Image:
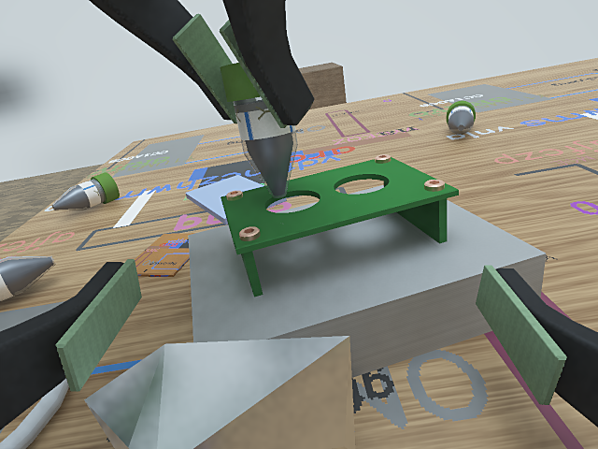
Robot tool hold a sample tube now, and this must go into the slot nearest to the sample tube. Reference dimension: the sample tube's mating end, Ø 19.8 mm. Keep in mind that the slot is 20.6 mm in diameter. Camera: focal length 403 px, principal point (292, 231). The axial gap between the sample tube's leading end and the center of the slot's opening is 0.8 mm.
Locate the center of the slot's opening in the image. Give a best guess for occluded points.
(292, 200)
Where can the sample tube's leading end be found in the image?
(279, 196)
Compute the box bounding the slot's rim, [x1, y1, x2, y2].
[264, 190, 320, 212]
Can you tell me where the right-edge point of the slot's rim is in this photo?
(320, 195)
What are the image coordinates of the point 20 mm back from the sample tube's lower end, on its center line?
(269, 142)
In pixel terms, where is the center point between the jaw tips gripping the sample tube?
(268, 114)
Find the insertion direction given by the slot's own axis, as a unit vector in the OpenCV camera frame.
[0.16, 0.89, 0.43]
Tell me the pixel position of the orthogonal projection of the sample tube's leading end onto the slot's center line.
(291, 198)
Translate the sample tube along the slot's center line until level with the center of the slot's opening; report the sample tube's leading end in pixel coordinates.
(279, 198)
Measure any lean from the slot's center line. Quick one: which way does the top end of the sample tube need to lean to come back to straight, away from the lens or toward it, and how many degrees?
Toward the lens, 5°
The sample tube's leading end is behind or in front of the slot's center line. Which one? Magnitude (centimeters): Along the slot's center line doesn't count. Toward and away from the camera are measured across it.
0.50 cm behind
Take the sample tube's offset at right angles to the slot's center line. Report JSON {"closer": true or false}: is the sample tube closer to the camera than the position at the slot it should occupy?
{"closer": false}
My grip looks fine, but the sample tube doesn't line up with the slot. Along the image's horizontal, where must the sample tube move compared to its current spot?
To the right of it.
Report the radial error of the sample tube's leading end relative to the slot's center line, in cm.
0.66
